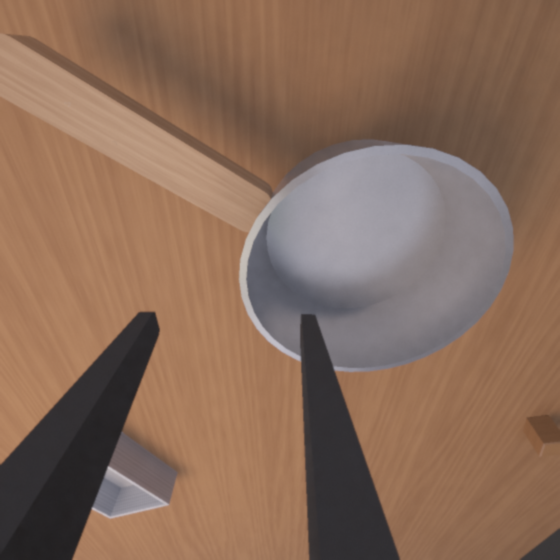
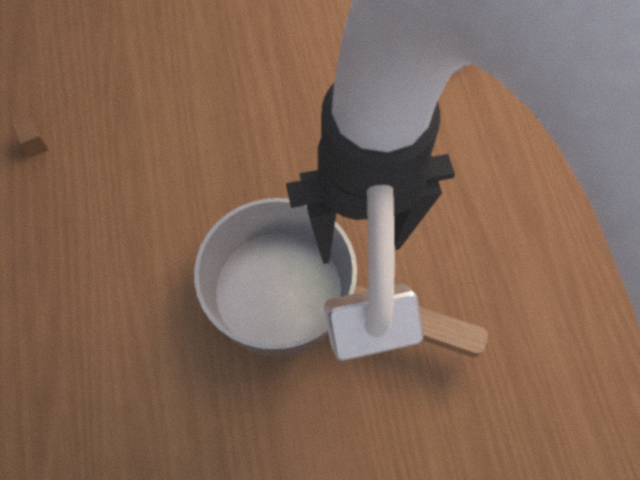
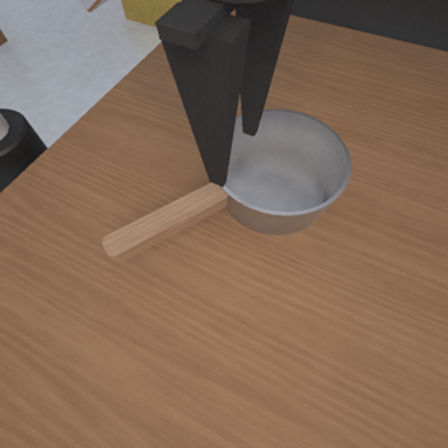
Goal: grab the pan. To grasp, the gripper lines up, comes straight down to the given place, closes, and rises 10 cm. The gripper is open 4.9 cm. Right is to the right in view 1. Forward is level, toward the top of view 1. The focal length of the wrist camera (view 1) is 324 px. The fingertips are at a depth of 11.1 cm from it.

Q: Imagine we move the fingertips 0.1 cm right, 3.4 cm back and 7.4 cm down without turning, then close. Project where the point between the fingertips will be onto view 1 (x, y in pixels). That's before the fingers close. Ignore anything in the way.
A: [253, 280]

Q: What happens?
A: It swings in the fingers, since they grip too far from its center of mass.

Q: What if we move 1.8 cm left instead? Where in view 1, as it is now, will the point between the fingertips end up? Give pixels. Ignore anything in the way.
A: [175, 321]

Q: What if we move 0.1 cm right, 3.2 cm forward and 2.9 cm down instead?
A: [234, 201]

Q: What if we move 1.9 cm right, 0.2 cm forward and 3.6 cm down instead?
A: [285, 263]

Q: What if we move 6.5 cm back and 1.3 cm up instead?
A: [238, 458]

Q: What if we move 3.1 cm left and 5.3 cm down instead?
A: [180, 247]

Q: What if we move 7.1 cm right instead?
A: [435, 323]

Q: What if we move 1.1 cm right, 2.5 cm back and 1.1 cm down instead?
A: [264, 348]

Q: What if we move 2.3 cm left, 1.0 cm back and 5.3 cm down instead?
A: [199, 265]
